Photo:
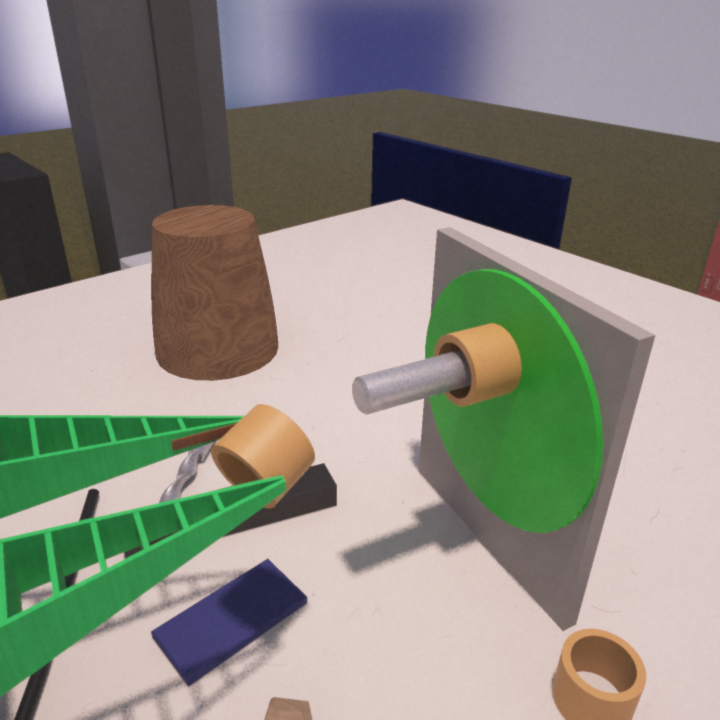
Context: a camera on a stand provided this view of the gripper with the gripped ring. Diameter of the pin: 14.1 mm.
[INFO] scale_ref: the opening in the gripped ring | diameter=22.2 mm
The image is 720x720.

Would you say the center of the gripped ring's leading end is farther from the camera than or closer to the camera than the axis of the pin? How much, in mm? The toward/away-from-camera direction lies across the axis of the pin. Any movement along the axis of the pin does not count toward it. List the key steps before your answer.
Leading end at (283,434), pin at (359,396)
Gap along the axis ≈ 28.6 mm
Pushed straight on, it lands at (357,414)
Its miss has a component of 6.3 px farther from the camera
Scale that way ≈ 1.07 px/mm
Offset = 6.3 / 1.07 = 5.9 mm
Answer: Farther, 5.9 mm
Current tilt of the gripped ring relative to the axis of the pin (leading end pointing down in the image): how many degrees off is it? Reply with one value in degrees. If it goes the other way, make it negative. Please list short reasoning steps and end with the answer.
Leading end at (283,434)
20 mm back along its center line: (244,475)
If it were straight, that would be at (227,450)
The difference has a component of 27.9 px down in the image
At about 3.03 px/mm, that's 27.9 / 3.03 = 9.2 mm
Its rear end leans asin(9.2 / 20) = 27° that way, so its leading end points up in the image
Answer: -27
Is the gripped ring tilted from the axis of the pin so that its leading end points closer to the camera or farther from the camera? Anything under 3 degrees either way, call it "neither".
Farther
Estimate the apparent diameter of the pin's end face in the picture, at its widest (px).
33 px
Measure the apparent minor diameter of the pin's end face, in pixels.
13 px
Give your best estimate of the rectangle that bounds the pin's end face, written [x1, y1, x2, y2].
[351, 380, 366, 412]
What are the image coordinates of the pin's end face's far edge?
(353,398)
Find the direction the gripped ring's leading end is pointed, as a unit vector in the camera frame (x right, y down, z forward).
[0.59, -0.60, 0.54]
